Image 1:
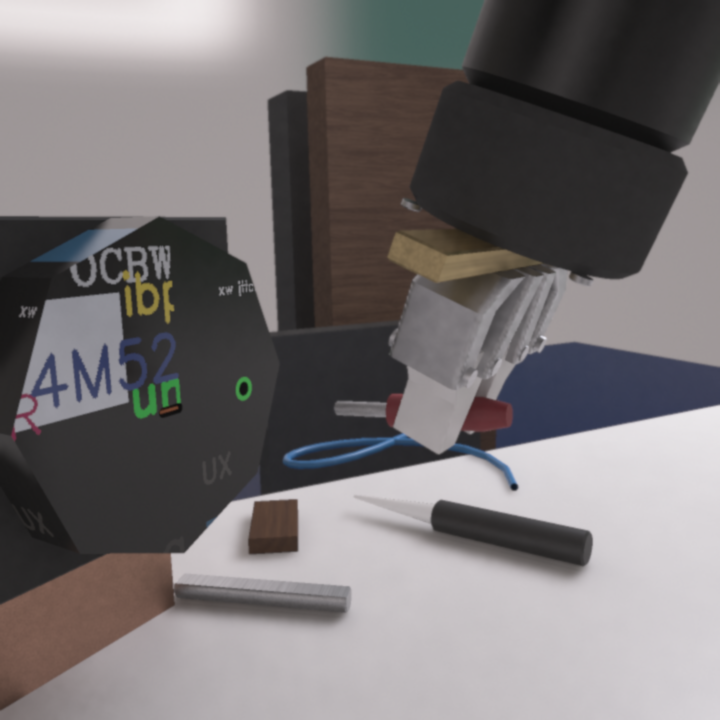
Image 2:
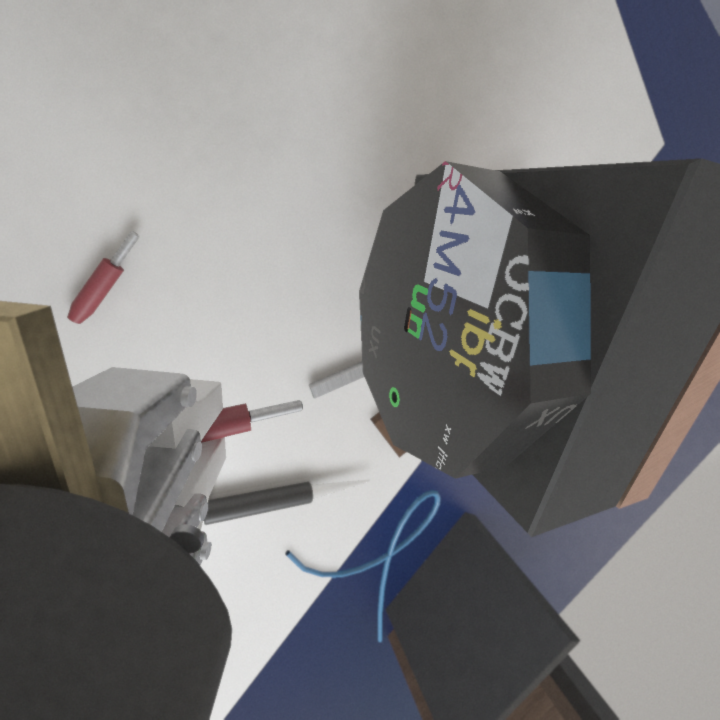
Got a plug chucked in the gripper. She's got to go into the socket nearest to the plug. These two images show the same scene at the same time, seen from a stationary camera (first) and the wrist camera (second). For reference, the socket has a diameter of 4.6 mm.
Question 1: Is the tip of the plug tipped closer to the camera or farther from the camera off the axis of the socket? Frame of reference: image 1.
Closer
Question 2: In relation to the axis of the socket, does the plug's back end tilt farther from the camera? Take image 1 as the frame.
Yes
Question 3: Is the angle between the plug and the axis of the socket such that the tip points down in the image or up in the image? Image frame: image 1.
Down
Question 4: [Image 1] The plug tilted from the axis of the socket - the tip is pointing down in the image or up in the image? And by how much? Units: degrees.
Down, 4°
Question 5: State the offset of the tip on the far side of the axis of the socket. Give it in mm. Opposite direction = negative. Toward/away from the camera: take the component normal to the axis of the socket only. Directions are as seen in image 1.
0.7
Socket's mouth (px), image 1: (243, 388)
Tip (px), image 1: (336, 408)
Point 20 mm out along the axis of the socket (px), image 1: (294, 395)
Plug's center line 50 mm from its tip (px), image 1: (505, 415)
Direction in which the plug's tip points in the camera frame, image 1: [-0.88, -0.01, 0.47]
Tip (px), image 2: (302, 405)
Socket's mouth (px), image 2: (394, 397)
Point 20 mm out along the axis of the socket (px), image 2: (345, 403)
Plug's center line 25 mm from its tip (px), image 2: (225, 422)
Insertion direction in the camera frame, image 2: [0.92, -0.07, 0.38]
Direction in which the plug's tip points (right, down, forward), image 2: [0.90, -0.16, 0.40]
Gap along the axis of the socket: 35.1 mm
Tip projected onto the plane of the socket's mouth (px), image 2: (391, 394)
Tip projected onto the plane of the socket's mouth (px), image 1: (244, 395)
